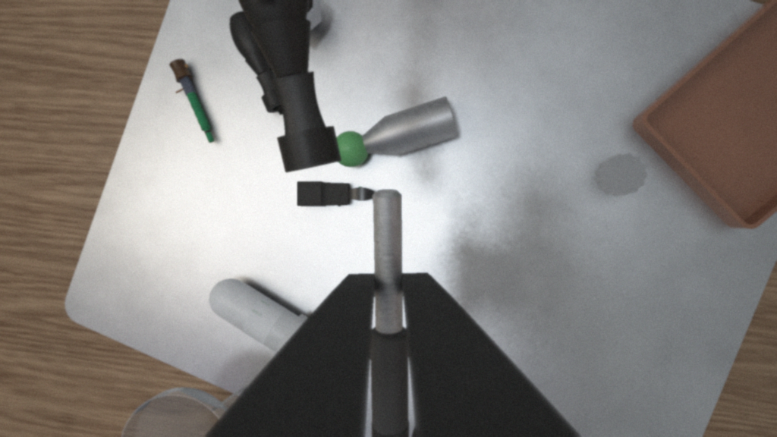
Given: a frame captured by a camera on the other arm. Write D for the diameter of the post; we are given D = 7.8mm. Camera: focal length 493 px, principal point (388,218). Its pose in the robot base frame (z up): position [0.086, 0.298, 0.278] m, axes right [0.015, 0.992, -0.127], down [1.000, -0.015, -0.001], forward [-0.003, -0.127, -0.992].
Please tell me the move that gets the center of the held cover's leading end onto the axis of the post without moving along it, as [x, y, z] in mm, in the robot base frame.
[1.7, 20.8, 4.1]

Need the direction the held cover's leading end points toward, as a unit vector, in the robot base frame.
[0.97, 0.17, -0.17]

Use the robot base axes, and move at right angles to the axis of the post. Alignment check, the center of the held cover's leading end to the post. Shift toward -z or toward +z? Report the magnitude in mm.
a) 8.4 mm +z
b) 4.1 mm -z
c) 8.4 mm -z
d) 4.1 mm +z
d

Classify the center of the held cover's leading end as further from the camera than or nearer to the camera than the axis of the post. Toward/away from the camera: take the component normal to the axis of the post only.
Further

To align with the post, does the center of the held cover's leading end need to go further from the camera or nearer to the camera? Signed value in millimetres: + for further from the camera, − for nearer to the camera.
-8.5

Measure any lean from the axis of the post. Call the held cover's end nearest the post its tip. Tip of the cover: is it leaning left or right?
Right.

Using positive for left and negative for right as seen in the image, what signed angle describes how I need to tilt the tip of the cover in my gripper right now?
11°

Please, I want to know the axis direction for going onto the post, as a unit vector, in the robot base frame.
[0.97, -0.03, -0.24]

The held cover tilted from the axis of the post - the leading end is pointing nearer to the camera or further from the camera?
Nearer

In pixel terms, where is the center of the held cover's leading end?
(313,167)

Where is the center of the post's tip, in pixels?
(387,190)

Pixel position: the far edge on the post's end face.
(386,188)

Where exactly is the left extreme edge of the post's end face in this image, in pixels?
(376,190)

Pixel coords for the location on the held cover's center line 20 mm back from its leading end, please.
(296,93)

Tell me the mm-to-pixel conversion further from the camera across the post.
0.8

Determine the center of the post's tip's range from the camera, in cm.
13.0 cm

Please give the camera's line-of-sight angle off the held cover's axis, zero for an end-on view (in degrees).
89 degrees

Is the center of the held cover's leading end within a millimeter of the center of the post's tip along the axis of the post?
No

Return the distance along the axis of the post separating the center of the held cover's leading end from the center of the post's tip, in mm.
5.6 mm

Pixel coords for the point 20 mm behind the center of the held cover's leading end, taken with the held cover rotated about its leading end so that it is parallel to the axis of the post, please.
(310,91)

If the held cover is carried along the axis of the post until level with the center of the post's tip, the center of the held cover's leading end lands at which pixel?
(314,186)

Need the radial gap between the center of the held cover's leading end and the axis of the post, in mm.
21.3 mm
